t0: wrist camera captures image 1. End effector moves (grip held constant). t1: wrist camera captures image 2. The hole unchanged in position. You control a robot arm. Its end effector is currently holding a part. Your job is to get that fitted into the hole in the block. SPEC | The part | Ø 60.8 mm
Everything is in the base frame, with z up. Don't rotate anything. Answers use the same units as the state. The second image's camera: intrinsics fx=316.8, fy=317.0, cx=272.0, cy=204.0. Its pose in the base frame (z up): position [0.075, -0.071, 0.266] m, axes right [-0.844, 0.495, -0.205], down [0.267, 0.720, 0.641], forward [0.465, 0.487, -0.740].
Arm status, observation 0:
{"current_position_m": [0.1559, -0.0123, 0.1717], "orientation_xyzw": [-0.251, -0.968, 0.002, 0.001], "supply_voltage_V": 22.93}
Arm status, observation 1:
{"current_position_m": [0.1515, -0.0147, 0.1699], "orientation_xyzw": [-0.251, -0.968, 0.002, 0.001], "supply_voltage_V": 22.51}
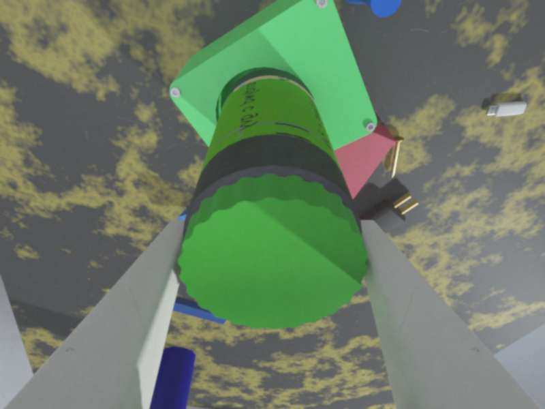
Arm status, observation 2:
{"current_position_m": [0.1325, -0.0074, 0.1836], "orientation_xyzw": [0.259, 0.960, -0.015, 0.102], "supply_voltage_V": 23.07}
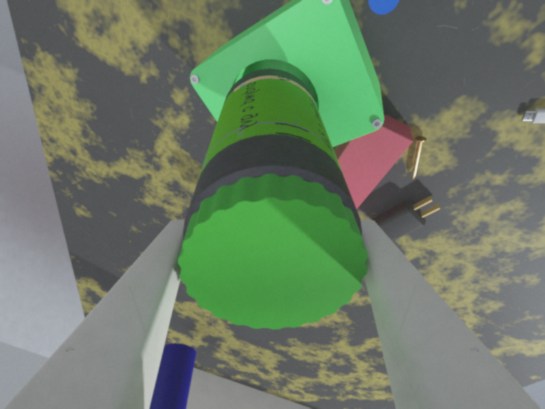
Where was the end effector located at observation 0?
[0.1559, -0.0123, 0.1717]
